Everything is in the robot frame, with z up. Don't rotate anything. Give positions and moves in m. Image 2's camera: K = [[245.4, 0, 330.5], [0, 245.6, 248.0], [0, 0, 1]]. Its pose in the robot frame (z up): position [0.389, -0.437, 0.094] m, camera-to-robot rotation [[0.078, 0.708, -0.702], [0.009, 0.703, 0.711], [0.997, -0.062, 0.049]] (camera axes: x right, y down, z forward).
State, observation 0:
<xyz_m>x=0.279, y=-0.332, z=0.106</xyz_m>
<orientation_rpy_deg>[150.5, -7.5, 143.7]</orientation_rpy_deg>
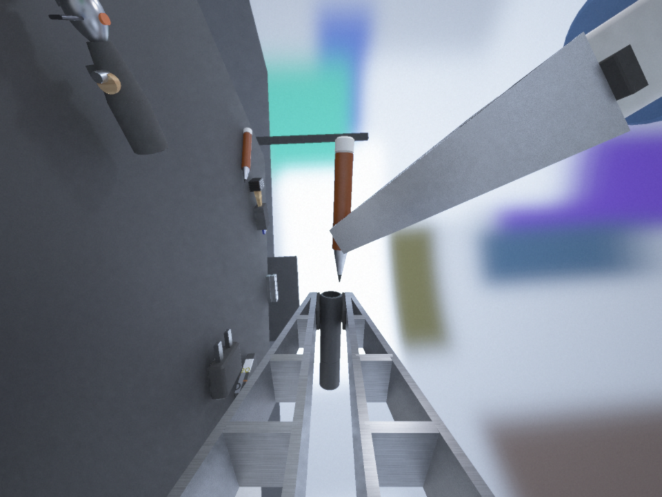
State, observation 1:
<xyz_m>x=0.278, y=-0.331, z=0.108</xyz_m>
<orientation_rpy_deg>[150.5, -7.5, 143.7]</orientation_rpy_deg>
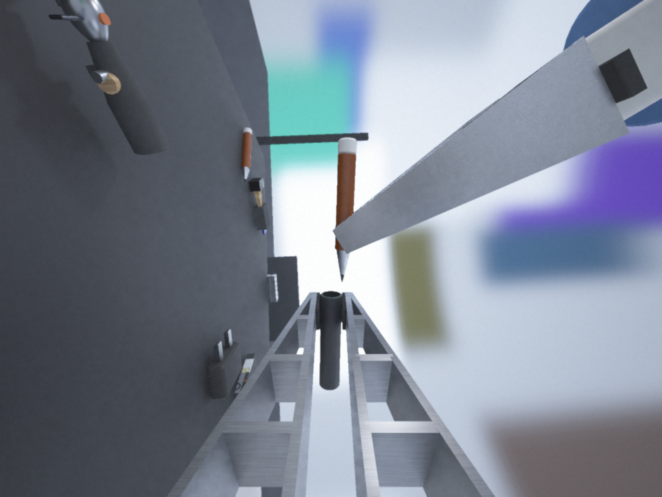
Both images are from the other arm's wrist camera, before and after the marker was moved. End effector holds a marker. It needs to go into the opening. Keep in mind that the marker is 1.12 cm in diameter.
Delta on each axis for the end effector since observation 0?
x=-0.001, y=0.001, z=0.002

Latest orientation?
[150.5, -7.5, 143.7]
